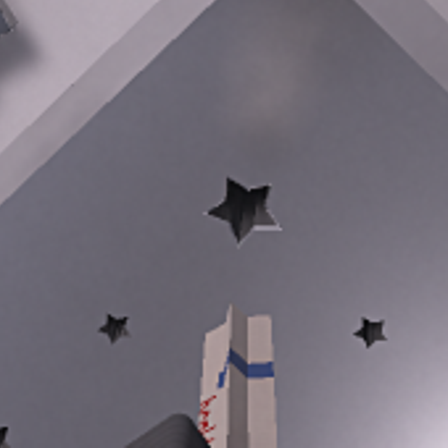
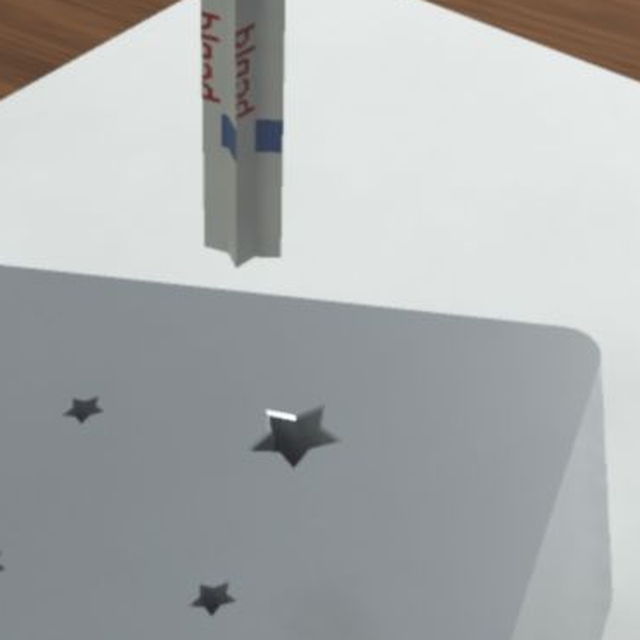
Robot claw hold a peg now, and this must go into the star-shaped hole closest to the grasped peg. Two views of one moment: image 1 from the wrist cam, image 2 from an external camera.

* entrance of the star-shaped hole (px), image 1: (244, 210)
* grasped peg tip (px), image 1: (241, 335)
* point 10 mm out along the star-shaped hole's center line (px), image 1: (239, 241)
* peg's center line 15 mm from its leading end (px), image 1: (240, 387)
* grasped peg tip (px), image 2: (245, 244)
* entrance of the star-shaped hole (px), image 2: (294, 434)
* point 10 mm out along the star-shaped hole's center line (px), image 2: (282, 375)
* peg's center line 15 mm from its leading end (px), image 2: (245, 133)
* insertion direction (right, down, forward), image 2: [0.02, 0.77, 0.64]
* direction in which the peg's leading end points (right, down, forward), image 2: [-0.14, 0.78, 0.61]
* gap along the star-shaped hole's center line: 32 mm
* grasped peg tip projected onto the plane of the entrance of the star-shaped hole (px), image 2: (287, 447)
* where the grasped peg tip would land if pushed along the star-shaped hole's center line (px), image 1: (254, 221)
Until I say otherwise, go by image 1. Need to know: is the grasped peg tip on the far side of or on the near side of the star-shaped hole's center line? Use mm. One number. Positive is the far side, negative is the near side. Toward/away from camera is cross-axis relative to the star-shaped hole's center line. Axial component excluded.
2
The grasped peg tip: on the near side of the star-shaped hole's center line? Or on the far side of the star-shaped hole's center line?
far side
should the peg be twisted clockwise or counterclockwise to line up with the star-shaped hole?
counterclockwise
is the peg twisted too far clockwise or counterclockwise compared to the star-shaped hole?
clockwise
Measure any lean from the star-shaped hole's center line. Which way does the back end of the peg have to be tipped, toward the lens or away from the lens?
Away from the lens
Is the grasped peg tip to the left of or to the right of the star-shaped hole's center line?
right
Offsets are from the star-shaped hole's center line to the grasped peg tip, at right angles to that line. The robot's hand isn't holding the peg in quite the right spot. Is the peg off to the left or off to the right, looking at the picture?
It's off to the right.
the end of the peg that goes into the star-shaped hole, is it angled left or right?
left
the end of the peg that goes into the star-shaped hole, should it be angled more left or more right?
right
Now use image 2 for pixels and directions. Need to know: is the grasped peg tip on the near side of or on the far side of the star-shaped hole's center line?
near side
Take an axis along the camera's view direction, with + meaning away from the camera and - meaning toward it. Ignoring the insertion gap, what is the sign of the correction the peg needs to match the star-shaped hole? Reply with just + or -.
+
